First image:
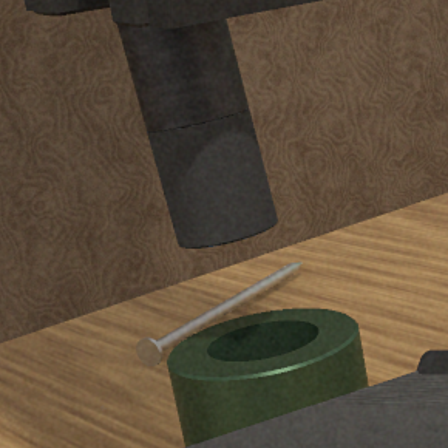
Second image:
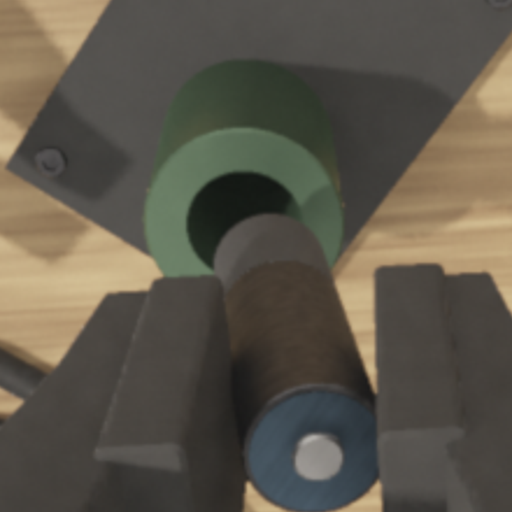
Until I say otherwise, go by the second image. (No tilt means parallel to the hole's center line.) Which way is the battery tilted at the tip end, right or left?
Left
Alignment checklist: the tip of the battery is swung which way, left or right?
left
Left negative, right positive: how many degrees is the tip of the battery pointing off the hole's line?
-5.0°
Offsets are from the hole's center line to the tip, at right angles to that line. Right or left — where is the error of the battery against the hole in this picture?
Right
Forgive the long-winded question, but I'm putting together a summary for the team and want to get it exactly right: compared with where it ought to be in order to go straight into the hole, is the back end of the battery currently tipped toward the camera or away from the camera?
Toward
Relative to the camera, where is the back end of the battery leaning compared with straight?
Toward the camera
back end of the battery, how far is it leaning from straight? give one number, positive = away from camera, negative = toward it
-1.8°
